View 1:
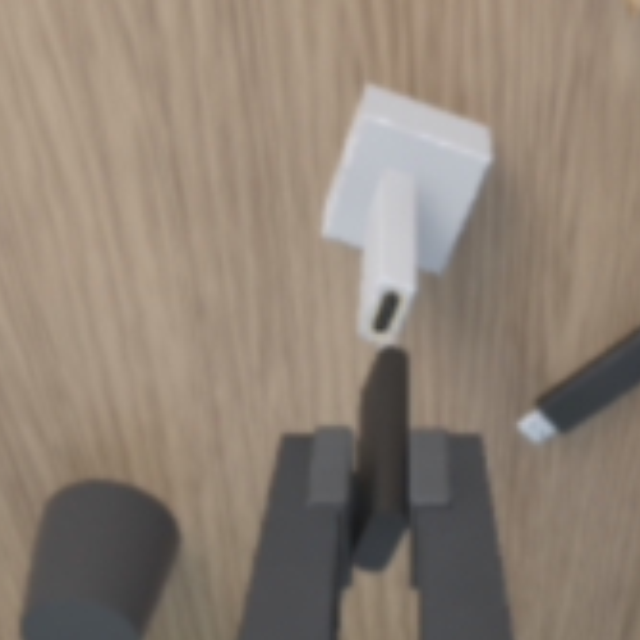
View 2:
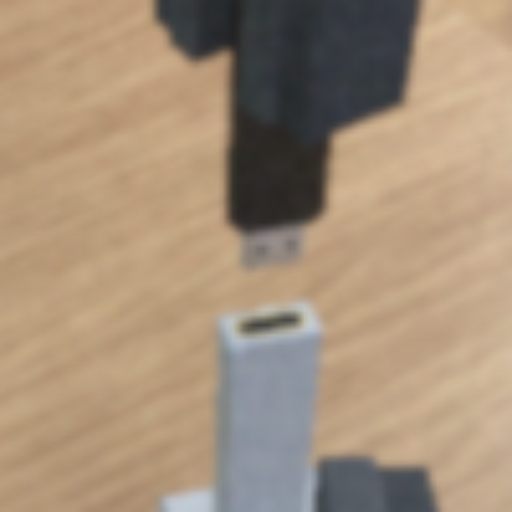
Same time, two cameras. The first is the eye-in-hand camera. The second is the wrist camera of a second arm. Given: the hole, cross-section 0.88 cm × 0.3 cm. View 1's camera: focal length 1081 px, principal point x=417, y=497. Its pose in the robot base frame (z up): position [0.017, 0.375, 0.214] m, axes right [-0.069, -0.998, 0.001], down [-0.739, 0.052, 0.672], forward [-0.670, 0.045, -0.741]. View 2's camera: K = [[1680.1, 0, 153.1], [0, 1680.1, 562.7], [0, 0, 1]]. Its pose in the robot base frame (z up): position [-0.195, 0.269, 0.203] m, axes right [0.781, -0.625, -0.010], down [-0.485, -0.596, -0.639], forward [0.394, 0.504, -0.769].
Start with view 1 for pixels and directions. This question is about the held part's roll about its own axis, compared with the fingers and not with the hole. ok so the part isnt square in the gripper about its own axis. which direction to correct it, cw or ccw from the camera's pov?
ccw
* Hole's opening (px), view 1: x=386, y=313
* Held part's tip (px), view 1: x=385, y=349
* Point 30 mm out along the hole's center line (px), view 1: x=382, y=422
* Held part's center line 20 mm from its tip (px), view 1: x=383, y=425
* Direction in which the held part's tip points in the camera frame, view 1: [0.00, -0.67, 0.74]
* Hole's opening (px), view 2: x=270, y=323
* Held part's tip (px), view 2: x=272, y=261
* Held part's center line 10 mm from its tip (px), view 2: x=276, y=196
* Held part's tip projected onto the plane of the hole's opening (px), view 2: x=268, y=325
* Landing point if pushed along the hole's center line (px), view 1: x=386, y=314
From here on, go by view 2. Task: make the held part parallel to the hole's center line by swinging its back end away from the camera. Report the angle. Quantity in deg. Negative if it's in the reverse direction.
0
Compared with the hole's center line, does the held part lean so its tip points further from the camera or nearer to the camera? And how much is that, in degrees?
0°
